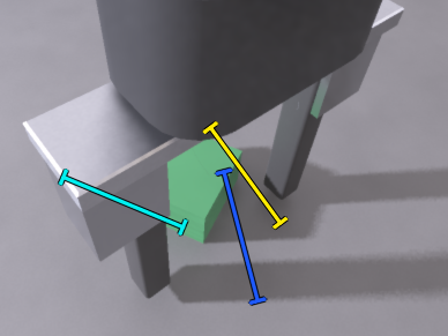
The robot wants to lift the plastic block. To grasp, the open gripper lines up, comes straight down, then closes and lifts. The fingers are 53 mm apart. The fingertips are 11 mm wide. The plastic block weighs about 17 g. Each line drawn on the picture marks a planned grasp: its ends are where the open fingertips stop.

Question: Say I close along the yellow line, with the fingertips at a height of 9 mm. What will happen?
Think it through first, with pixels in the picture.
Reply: Open fingertips: (210, 127) and (280, 222)
Way in: clear.
The fingers overlap it by 10 mm from their tips.
They meet a corner or a slope.
That's too steep for friction to hold.
Answer: It slips out as the fingers close.
